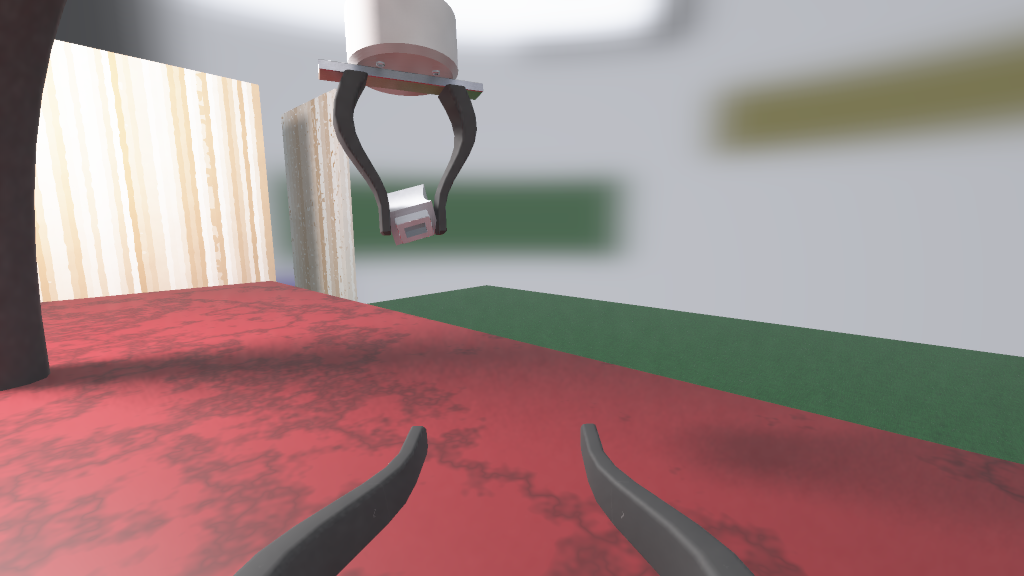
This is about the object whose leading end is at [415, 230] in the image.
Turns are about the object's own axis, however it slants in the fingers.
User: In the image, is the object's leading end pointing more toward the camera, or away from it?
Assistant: toward

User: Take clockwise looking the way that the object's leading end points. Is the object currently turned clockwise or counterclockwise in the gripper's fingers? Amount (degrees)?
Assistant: clockwise, 19°

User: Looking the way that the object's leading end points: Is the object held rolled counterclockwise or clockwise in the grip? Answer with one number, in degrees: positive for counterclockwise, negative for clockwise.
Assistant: -19

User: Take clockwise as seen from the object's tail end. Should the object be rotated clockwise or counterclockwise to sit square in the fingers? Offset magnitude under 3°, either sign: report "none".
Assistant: counterclockwise
